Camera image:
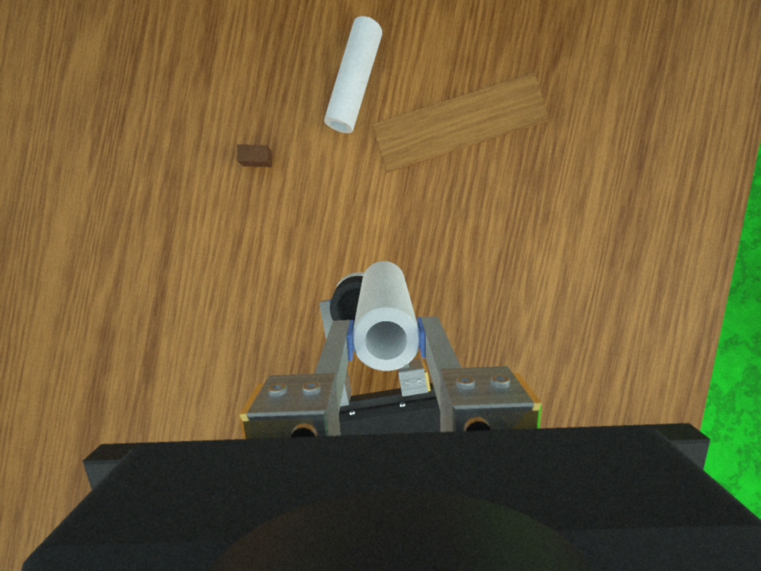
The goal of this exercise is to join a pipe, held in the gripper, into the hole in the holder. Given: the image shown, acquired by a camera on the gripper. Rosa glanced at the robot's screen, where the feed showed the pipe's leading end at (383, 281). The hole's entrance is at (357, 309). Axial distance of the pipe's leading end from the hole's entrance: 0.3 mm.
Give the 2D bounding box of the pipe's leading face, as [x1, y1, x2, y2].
[362, 261, 404, 301]
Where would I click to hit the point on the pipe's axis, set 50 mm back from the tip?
(384, 308)
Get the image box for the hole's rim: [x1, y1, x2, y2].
[337, 289, 378, 328]
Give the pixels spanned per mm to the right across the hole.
1.6
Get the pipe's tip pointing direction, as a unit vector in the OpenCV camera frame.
[0.01, -0.26, 0.96]
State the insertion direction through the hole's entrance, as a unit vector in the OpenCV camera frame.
[-0.01, -0.26, 0.96]
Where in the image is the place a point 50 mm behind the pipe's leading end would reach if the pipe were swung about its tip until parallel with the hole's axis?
(386, 308)
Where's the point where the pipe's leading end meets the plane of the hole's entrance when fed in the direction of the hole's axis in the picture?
(383, 281)
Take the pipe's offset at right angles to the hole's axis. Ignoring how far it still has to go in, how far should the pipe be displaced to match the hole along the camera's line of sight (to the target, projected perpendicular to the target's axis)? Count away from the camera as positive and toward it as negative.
+18.3 mm
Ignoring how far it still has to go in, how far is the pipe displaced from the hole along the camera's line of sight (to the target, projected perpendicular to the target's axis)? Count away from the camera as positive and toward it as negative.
-18.3 mm
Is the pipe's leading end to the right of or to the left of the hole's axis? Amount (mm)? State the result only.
right, 15.4 mm
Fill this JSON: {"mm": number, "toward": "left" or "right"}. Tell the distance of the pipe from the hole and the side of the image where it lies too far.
{"mm": 15.4, "toward": "right"}
